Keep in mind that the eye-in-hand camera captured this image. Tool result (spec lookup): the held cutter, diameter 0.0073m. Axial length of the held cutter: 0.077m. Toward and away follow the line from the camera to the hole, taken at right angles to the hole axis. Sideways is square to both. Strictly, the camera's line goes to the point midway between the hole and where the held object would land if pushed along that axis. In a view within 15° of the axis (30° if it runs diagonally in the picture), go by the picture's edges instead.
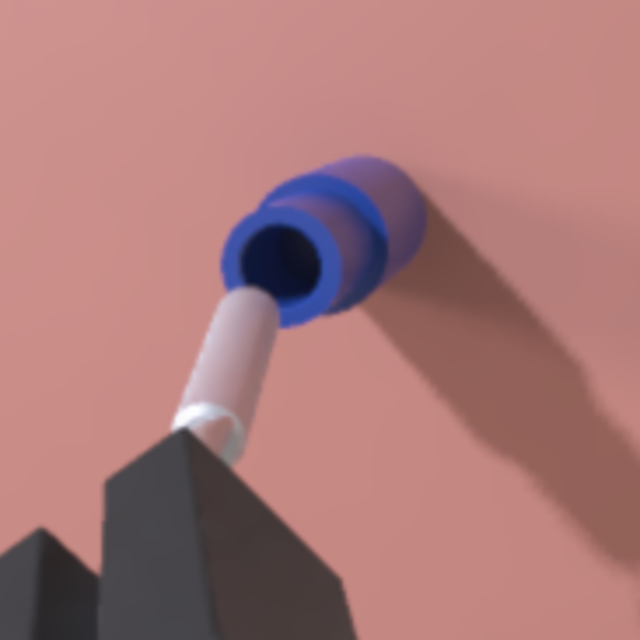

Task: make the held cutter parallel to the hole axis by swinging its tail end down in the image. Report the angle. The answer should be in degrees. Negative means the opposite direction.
-13
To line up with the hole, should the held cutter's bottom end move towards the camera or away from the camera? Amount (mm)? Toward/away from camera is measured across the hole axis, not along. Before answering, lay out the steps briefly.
Leading end at [248, 315], hole at [280, 267]
Gap along the axis ≈ 7.3 mm
Pushed straight in, it lands at [264, 305]
Its miss has a component of 34.0 px away from the camera
Scale that way ≈ 8.11 px/mm
Offset = 34.0 / 8.11 = 4.2 mm
Answer: 4.2 mm towards
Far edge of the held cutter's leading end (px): [228, 328]
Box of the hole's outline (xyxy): [240, 225, 321, 308]
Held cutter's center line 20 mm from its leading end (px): [226, 383]
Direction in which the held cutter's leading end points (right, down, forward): [0.17, -0.30, 0.94]
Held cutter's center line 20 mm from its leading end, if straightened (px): [199, 347]
